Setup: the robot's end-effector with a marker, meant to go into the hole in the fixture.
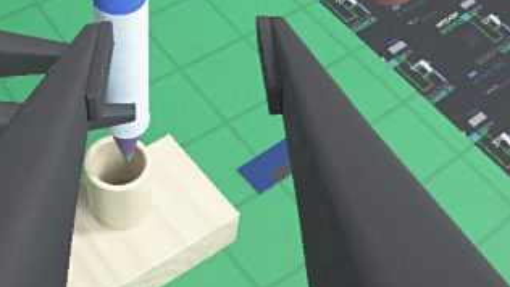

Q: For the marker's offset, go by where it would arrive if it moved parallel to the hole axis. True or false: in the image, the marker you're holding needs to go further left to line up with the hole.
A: True
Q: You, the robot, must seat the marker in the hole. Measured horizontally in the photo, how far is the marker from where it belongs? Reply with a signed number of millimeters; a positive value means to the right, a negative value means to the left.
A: +3.6 mm
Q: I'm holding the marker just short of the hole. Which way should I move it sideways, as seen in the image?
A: Left.
